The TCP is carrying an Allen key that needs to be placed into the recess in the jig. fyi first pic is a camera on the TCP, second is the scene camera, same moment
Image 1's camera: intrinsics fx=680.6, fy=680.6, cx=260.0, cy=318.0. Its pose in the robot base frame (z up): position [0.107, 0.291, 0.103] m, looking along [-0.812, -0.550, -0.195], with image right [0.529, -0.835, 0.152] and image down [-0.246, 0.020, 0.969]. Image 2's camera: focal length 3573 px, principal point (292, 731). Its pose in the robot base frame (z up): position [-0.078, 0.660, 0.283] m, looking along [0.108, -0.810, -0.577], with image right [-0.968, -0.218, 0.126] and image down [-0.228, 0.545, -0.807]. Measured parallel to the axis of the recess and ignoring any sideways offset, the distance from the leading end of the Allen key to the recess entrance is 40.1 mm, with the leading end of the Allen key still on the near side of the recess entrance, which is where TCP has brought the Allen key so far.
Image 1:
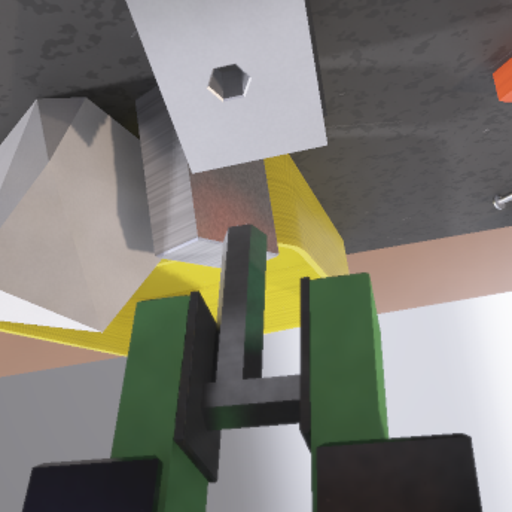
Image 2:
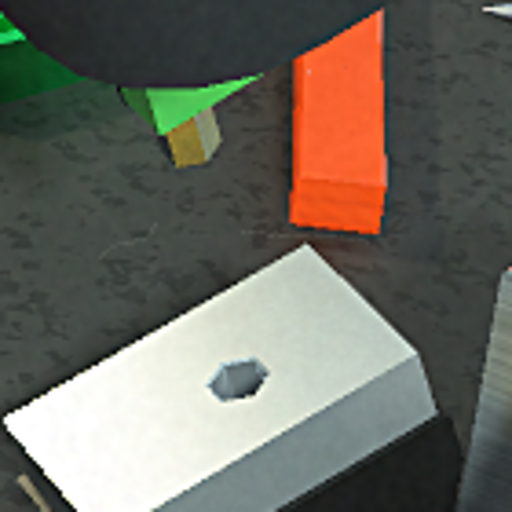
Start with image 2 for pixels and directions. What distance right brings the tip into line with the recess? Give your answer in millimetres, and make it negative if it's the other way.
-5.0
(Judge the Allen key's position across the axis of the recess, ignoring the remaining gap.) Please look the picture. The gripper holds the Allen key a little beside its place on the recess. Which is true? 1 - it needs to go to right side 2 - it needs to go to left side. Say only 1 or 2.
2
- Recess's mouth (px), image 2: (237, 379)
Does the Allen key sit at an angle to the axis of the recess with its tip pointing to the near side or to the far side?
Far side
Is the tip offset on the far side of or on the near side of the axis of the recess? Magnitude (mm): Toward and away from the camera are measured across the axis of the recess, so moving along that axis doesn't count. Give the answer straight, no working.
Far side, 1.3 mm
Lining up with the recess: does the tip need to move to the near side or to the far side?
Near side
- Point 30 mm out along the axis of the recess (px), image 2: (180, 222)
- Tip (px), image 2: (192, 148)
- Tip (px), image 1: (245, 236)
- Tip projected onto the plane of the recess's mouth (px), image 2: (268, 361)
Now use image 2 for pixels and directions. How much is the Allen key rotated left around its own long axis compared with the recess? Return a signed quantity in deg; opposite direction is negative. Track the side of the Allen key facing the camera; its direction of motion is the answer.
-2.6
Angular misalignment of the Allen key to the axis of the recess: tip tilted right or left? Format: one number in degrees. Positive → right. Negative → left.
-2.0
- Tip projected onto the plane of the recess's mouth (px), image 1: (234, 102)
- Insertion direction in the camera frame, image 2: [0.25, 0.65, 0.71]
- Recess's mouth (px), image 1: (229, 82)
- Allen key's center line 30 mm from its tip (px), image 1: (236, 377)
